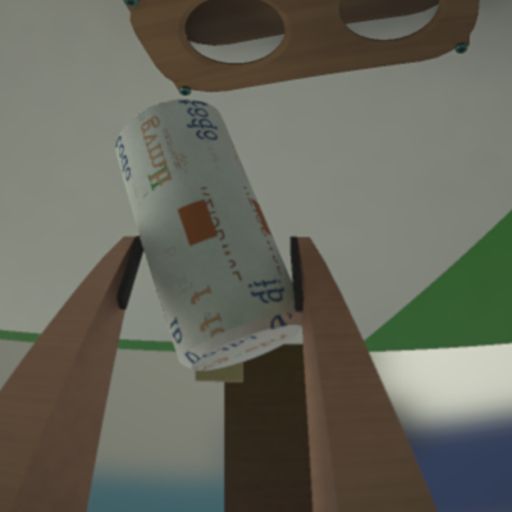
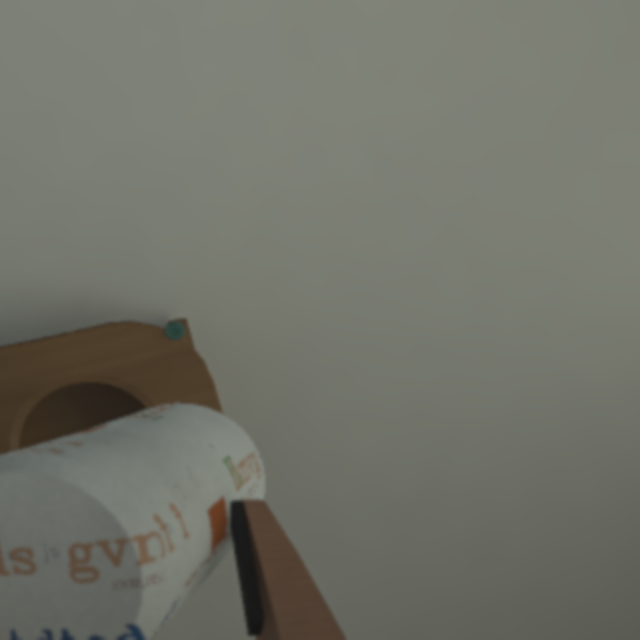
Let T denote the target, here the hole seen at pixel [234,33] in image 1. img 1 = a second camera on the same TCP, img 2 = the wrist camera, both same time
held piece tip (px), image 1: (168, 132)
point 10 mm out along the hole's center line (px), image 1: (234, 56)
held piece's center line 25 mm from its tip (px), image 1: (195, 209)
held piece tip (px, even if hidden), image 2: (183, 480)
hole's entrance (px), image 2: (89, 447)
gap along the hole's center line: 37.6 mm
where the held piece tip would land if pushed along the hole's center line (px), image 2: (169, 448)
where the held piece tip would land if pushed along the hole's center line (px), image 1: (179, 34)
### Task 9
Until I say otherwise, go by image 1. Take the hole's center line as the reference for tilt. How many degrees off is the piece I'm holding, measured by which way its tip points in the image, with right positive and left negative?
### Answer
-20.1°
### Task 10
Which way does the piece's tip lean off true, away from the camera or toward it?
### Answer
Away
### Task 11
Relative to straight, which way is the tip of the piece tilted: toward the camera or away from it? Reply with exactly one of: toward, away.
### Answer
away
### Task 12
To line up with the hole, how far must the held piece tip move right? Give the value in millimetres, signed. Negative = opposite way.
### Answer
17.3
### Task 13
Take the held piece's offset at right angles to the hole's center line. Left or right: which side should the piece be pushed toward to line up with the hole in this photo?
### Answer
right
